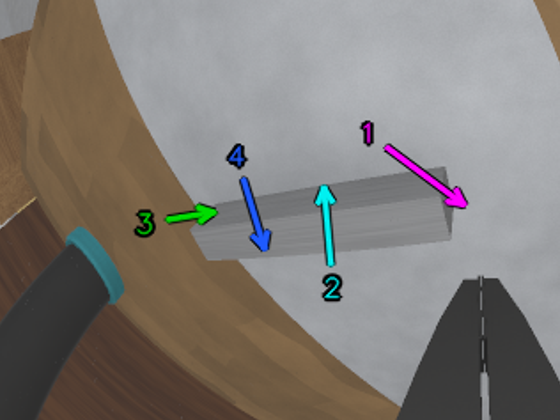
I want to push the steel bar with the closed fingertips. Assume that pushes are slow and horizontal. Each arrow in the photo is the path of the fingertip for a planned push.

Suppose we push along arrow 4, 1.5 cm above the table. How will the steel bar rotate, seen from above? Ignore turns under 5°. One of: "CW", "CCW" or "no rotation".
CCW

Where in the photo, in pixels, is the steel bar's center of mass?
[305, 220]

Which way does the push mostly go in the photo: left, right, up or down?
down
